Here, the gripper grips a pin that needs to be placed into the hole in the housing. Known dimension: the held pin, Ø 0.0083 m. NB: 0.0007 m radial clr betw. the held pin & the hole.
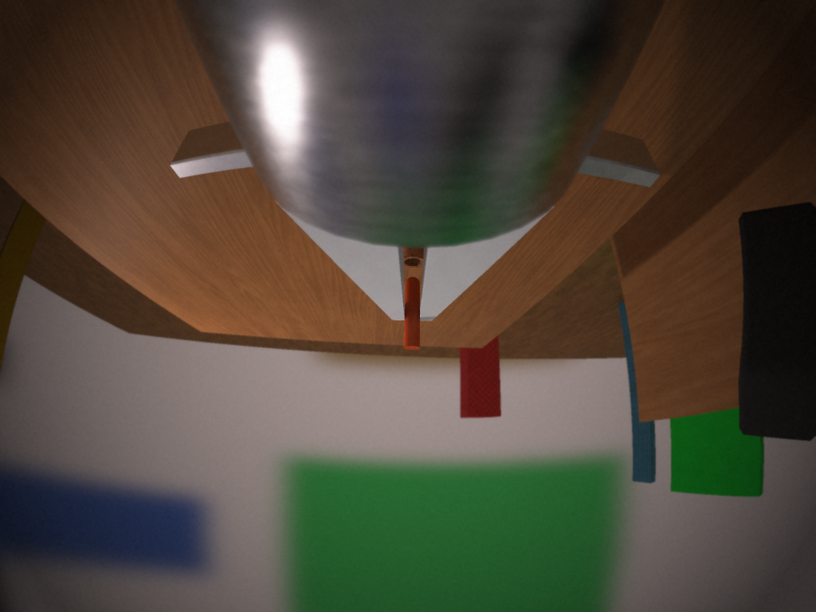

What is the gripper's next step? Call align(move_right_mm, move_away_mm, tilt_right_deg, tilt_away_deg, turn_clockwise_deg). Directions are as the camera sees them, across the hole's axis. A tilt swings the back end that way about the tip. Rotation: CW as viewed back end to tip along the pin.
align(0.0, 0.0, 0, 0, 0)

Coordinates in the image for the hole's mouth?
(413, 262)

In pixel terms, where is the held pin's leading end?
(412, 277)

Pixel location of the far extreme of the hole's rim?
(413, 266)

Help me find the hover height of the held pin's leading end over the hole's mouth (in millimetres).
9.7 mm

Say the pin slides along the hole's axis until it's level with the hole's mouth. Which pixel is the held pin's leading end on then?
(413, 262)

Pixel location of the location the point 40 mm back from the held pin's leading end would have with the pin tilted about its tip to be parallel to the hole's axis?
(411, 346)
